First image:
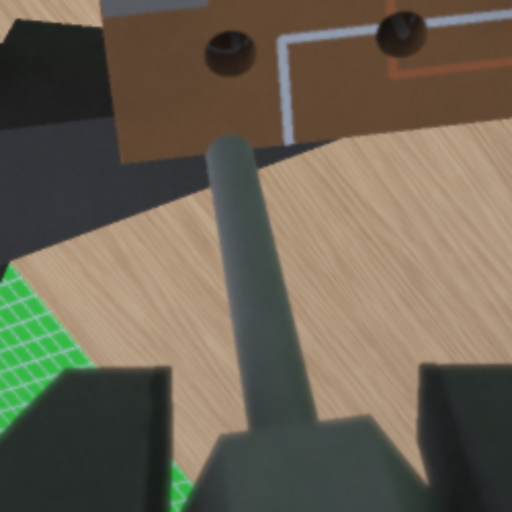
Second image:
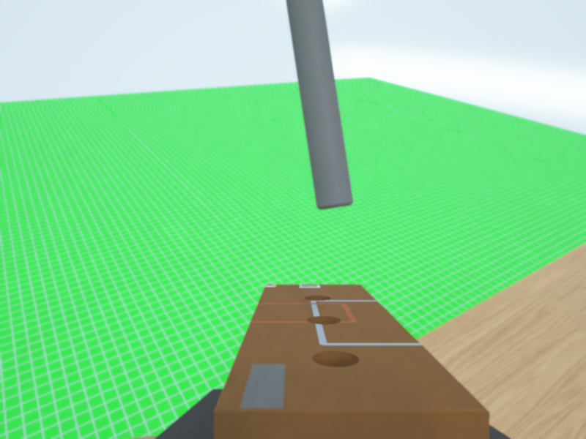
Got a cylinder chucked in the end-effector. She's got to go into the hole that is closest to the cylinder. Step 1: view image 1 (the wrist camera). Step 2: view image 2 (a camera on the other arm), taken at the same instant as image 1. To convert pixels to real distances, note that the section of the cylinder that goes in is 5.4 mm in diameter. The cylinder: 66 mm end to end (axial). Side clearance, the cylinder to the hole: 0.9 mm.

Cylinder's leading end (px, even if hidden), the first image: [229, 154]
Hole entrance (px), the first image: [230, 54]
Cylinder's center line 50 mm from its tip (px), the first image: [292, 468]
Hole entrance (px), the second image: [335, 358]
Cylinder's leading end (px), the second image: [335, 207]
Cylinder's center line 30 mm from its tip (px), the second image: [305, 6]
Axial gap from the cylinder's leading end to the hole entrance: 22.9 mm
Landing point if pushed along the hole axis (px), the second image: [335, 363]
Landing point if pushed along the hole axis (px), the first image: [213, 54]

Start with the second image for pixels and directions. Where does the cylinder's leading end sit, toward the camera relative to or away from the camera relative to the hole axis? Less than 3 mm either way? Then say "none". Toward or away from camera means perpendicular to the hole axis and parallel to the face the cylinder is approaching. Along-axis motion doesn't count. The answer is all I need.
none

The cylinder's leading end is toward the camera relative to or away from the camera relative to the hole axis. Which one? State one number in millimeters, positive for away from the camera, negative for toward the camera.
-2.3

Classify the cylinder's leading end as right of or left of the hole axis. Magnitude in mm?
0.0 mm

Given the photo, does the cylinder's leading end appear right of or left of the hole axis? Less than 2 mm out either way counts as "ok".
ok

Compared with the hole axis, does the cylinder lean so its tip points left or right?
Right

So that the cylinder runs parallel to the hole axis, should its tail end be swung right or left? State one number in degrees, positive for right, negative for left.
9

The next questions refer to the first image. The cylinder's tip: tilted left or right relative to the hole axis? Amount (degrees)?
Left, 1 degree

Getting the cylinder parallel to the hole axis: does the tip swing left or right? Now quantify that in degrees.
Right, 1 degree
